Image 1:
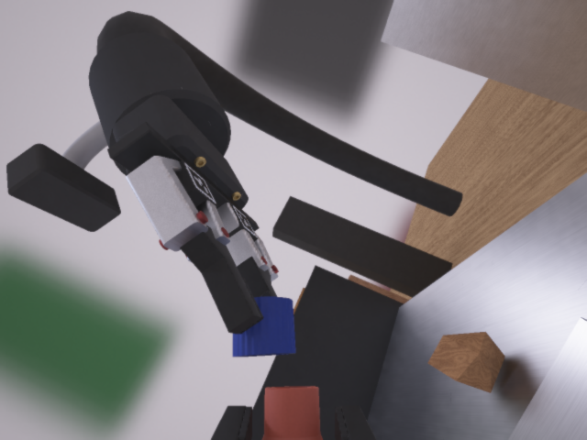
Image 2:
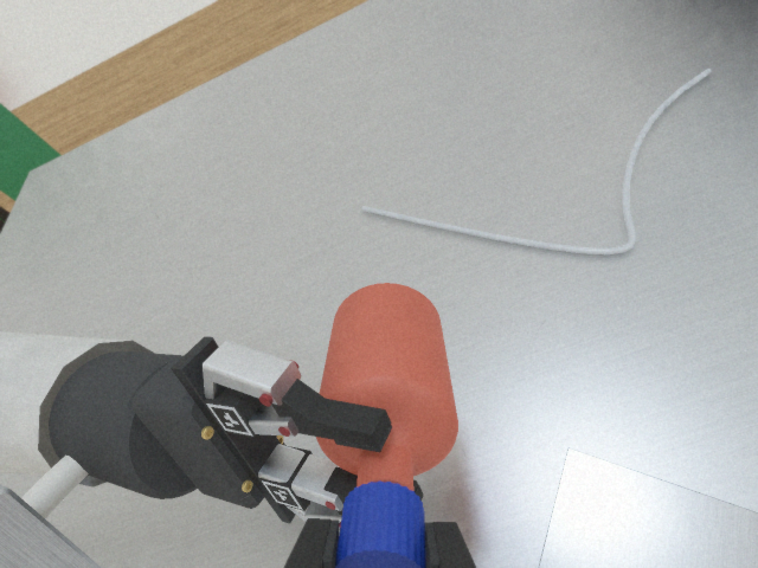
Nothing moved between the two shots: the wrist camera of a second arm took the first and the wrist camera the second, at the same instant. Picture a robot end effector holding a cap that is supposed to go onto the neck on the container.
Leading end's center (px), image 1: x=264, y=355
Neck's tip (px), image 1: x=291, y=387
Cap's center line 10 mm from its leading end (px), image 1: x=263, y=326
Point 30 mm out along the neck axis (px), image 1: x=290, y=300
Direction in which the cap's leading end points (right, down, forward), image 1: [0.06, 0.92, -0.39]
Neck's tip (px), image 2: x=385, y=498
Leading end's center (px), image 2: x=383, y=508
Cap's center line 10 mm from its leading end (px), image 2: x=381, y=542
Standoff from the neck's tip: 10.8 mm
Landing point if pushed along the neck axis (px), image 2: x=384, y=476
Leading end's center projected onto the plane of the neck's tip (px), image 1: x=263, y=387
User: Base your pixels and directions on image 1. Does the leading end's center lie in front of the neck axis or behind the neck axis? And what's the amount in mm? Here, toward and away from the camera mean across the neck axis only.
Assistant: 3.4 mm behind
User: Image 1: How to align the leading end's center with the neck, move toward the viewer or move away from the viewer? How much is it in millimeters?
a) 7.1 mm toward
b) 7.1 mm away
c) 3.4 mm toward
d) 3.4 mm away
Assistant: c
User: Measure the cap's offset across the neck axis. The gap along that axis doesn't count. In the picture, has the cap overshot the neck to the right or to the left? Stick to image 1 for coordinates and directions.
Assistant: It has overshot to the left.
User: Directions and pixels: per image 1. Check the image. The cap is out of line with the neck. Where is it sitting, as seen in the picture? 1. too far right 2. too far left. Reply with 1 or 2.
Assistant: 2
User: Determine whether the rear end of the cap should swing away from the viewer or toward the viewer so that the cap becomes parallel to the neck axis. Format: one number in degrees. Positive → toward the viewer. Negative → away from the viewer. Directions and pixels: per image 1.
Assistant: -1
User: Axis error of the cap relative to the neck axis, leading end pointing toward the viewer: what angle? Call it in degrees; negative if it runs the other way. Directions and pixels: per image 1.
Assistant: -1
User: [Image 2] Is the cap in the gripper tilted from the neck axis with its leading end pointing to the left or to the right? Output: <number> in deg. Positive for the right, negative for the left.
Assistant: 2
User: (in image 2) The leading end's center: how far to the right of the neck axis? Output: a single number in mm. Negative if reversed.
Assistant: -0.4
